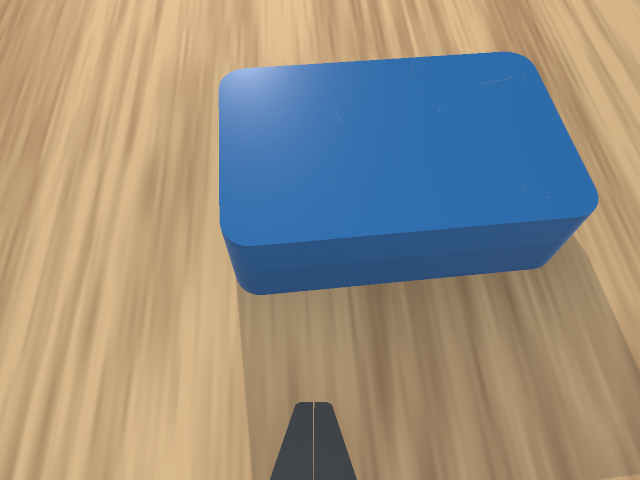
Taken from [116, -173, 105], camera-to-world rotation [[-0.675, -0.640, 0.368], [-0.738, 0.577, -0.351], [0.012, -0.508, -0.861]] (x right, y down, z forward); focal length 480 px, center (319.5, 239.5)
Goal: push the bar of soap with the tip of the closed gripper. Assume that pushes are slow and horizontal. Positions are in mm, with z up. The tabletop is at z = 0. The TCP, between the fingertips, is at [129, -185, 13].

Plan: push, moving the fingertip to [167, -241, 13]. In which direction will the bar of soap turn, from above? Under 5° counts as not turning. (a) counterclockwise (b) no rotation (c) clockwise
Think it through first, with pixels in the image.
The push goes from [313, 411] to [377, 137].
In the image, it goes mostly up.
The center of mass is at [388, 168]. Projected to the push's height, it's at [389, 163].
The push's line passes left of the center of mass.
Pushing up, left of the center of mass, turns it clockwise.
Answer: c
